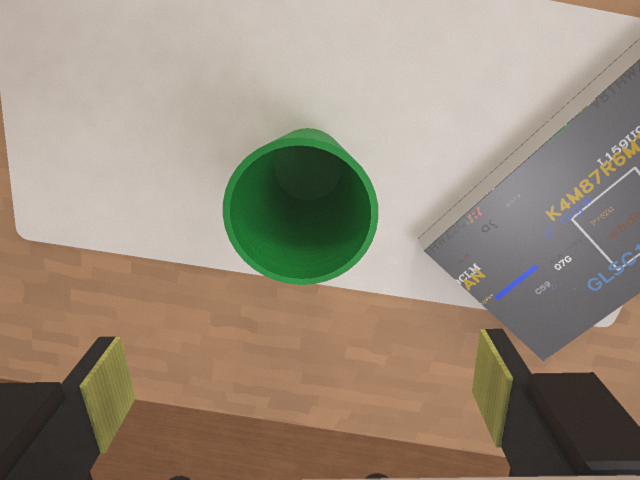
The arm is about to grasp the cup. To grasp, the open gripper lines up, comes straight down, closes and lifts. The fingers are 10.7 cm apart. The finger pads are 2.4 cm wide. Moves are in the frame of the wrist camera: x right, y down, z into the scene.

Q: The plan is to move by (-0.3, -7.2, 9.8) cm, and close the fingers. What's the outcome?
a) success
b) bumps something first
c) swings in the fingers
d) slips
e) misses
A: a
